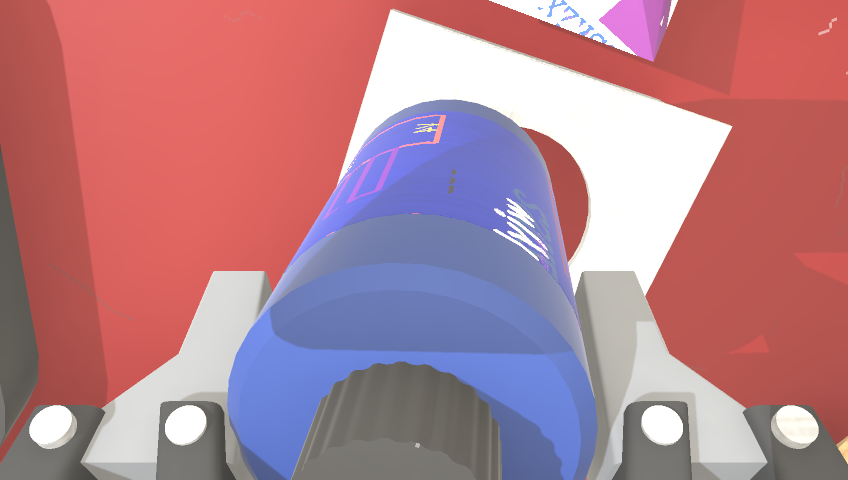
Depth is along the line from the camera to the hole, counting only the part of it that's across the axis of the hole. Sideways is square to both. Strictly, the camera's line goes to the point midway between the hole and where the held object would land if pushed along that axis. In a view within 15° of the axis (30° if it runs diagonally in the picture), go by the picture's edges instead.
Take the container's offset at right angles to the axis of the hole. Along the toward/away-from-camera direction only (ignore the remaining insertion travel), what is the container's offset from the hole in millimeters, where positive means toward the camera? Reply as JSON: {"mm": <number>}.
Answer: {"mm": 12.6}

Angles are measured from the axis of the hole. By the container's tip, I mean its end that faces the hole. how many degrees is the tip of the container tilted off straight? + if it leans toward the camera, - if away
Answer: -6°

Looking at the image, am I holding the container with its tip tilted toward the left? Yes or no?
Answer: No

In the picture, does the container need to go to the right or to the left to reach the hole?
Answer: It needs to go to the right.

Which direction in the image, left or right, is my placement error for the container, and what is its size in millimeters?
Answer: Left, 6.3 mm

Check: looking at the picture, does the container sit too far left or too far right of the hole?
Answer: Too far left
